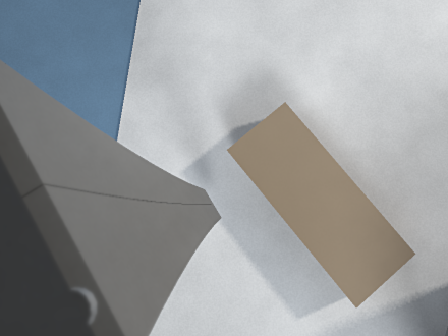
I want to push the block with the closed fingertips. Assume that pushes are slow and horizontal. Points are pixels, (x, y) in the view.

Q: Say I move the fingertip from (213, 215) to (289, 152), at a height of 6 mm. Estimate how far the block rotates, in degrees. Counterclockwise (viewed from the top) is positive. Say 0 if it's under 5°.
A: -25
